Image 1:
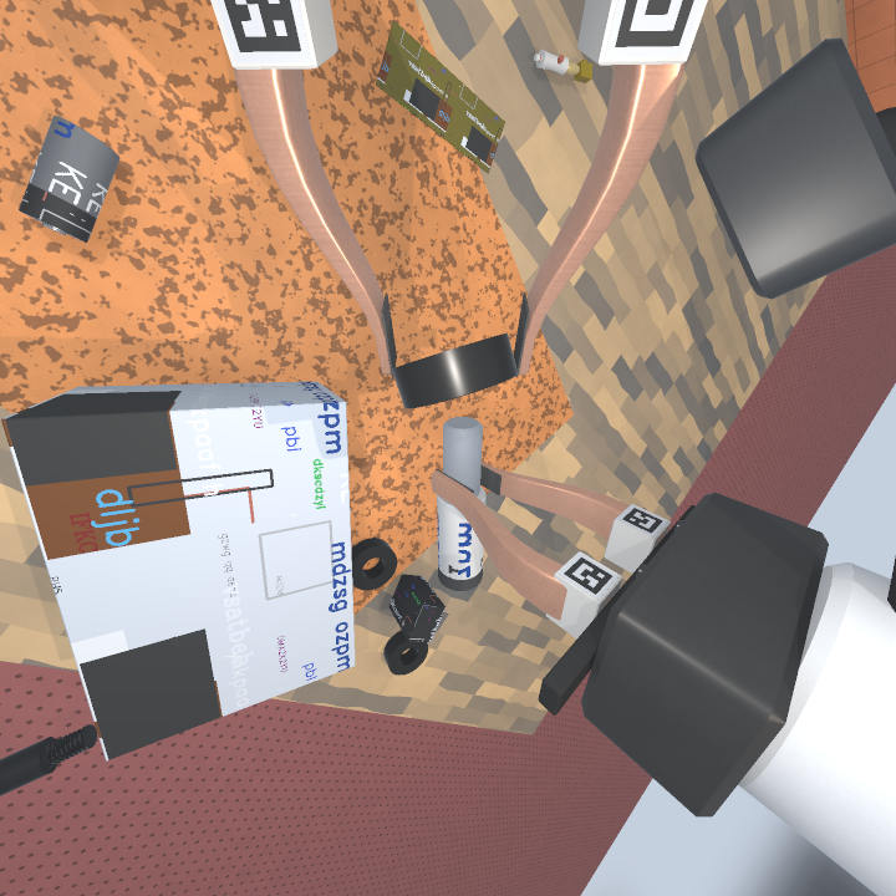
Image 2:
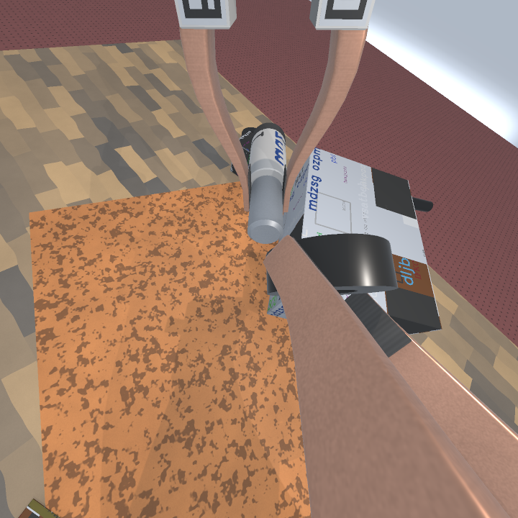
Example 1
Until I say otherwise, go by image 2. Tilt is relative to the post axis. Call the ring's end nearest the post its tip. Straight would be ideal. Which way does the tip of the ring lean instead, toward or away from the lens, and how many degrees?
Toward the lens, 21°
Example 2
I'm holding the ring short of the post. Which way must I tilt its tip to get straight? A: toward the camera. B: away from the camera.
B
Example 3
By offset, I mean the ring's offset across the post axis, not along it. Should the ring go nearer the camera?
No
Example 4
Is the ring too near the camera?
Yes
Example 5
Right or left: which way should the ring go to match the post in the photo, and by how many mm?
Left, 26.6 mm
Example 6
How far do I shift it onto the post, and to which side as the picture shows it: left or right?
26.6 mm to the left
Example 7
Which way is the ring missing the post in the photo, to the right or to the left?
It's missing it to the right.
